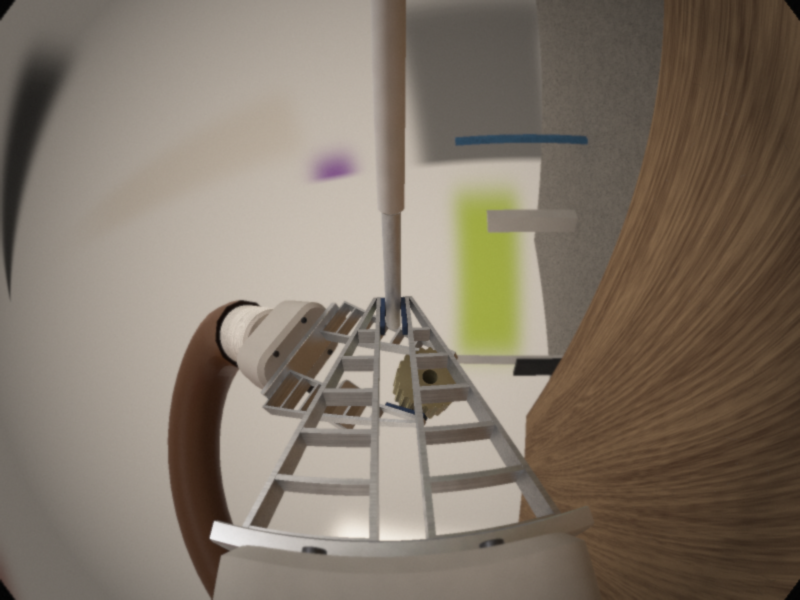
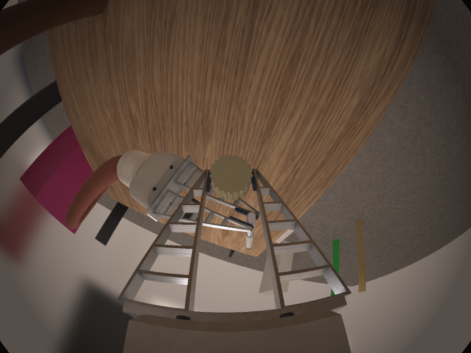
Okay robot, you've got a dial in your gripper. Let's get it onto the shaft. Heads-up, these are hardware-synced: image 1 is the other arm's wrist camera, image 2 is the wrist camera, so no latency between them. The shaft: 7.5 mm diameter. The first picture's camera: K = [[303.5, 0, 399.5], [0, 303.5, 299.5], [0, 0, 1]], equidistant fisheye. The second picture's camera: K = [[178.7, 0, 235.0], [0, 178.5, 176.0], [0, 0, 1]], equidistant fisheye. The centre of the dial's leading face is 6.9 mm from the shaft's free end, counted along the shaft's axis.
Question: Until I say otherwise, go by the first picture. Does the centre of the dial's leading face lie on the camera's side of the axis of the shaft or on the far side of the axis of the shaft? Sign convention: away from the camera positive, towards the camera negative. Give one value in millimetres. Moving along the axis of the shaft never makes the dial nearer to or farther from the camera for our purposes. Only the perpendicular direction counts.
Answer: -26.4

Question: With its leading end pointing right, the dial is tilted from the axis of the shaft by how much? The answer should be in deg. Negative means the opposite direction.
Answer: +7

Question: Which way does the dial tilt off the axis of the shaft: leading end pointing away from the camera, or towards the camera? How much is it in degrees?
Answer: Towards, 7°

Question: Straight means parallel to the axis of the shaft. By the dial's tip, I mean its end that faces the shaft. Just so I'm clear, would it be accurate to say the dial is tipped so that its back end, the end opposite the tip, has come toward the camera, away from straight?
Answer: No

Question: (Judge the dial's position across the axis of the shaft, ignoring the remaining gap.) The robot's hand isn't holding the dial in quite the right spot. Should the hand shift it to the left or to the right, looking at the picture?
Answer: It should shift it to the left.

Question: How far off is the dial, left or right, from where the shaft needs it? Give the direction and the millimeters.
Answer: 20.0 mm right
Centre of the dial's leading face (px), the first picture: (430, 376)
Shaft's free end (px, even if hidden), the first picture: (393, 324)
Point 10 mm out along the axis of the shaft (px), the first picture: (393, 336)
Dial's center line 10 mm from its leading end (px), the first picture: (426, 383)
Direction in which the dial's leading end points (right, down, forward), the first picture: [0.11, -0.58, -0.80]
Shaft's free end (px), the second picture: (251, 215)
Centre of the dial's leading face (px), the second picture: (231, 182)
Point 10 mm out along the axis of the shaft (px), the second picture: (251, 211)
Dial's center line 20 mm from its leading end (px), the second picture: (231, 173)
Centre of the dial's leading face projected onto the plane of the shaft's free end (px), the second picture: (231, 186)
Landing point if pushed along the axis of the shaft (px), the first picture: (431, 369)

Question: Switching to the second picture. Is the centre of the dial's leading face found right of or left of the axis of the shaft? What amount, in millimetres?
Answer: Left, 15.4 mm

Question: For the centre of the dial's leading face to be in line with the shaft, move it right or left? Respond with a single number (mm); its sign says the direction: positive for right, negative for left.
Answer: +15.4
